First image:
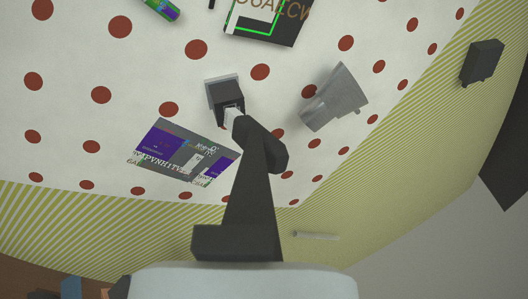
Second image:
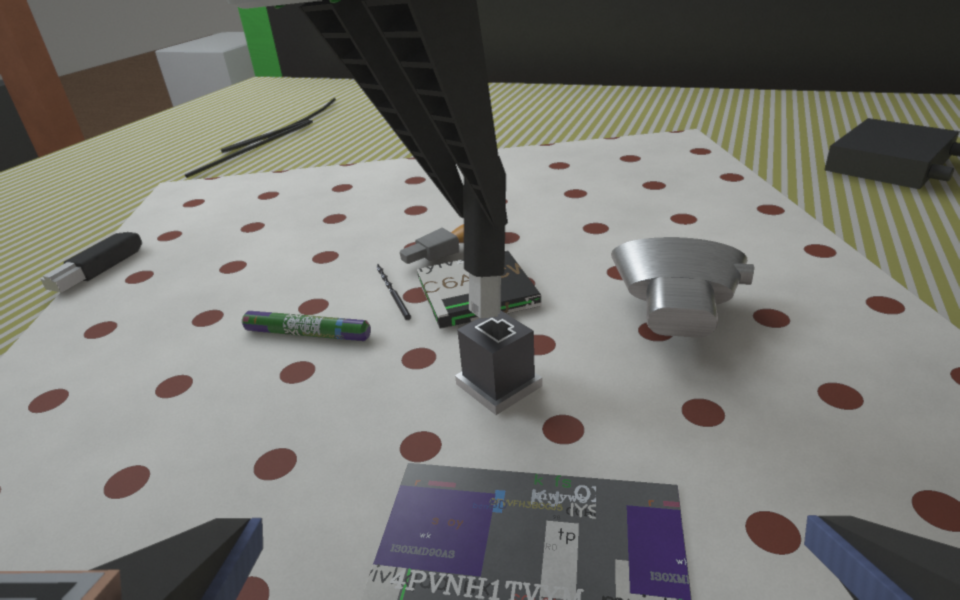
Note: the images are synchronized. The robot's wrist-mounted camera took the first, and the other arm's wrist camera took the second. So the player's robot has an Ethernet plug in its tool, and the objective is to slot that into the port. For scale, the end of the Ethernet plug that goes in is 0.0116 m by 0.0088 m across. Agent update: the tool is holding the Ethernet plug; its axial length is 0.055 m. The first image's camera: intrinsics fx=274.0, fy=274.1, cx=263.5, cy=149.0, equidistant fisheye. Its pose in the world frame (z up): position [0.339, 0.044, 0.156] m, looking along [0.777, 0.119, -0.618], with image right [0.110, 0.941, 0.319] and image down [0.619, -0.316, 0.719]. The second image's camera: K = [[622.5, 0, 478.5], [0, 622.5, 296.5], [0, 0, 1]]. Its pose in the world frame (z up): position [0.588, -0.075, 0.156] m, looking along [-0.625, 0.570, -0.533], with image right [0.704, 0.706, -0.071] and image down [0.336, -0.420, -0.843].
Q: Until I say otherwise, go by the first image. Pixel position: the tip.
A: (229, 116)
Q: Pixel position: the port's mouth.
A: (230, 112)
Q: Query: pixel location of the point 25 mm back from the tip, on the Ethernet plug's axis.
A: (249, 135)
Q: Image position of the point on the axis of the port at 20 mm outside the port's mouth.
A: (238, 134)
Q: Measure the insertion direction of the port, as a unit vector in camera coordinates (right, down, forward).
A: [-0.32, -0.72, 0.62]
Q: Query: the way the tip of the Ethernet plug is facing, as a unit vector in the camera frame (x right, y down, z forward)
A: [-0.54, -0.50, 0.68]
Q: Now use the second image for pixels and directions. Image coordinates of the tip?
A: (483, 313)
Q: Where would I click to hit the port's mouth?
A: (495, 329)
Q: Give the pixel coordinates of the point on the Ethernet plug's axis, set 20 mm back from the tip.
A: (483, 258)
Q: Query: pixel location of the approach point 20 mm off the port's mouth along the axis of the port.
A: (491, 282)
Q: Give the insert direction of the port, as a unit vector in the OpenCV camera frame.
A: [0.07, 0.84, 0.53]
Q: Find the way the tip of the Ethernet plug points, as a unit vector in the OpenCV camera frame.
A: [-0.01, 0.97, 0.26]
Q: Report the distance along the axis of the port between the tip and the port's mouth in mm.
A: 6.6 mm
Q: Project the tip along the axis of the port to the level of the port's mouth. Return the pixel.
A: (484, 328)
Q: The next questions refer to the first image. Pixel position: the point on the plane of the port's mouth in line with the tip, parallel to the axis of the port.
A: (226, 109)
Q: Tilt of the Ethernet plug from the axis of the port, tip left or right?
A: left
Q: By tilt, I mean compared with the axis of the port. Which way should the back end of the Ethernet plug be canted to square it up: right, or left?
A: It should be canted left.
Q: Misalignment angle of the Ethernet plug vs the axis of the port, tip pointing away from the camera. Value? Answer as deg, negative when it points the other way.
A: 9
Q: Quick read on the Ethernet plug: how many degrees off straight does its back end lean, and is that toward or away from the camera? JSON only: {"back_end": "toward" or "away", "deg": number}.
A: {"back_end": "toward", "deg": 9}
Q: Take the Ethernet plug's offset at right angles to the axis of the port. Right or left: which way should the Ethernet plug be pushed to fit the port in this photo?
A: It should be pushed to the right.
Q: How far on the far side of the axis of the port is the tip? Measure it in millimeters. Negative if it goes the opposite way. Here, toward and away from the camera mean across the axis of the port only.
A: -3.6
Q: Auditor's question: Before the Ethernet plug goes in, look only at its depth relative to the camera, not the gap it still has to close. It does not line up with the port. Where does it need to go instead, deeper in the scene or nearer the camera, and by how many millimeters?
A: Deeper in the scene, 3.6 mm
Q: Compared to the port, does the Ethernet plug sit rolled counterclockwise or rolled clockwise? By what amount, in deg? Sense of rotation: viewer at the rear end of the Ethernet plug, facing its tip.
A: clockwise, 18°
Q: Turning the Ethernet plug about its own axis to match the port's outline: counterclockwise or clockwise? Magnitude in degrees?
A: counterclockwise, 18°
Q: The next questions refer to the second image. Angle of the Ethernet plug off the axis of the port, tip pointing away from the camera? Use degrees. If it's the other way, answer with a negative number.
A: -17
